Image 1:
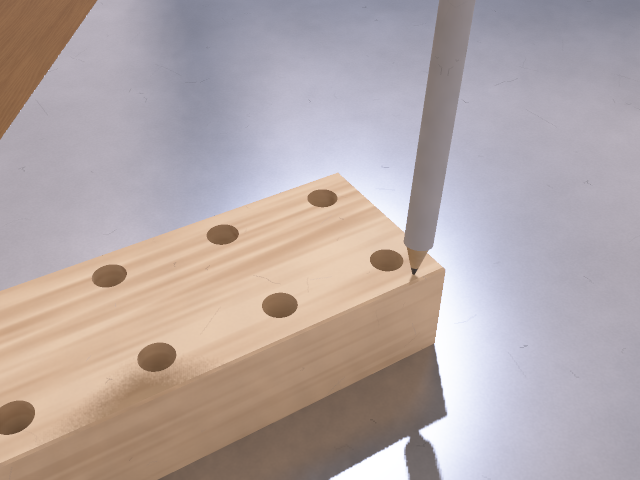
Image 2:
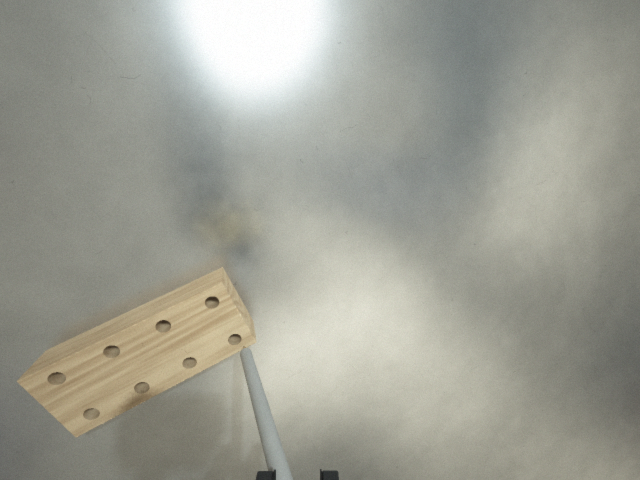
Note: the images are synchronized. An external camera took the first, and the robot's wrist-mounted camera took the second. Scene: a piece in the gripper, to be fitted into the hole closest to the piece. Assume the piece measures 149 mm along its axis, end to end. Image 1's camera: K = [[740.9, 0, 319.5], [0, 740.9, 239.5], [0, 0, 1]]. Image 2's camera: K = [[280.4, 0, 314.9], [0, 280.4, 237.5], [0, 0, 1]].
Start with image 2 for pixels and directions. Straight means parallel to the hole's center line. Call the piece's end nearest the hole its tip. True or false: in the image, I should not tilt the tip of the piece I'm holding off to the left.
True
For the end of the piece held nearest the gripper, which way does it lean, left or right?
right
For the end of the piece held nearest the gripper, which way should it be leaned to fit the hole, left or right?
left
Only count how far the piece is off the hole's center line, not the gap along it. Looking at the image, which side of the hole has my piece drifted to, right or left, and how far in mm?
Right, 5.8 mm
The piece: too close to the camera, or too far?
Too far
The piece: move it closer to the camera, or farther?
Closer
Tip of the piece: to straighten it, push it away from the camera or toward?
Toward
